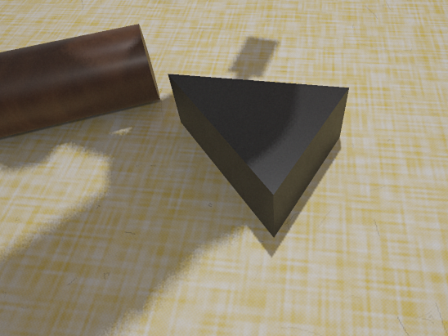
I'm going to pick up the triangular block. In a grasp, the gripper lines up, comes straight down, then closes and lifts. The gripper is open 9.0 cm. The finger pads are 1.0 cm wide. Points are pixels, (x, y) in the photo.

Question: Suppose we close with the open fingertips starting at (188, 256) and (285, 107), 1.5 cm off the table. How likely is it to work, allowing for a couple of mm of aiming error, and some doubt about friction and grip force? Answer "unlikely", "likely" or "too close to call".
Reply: likely
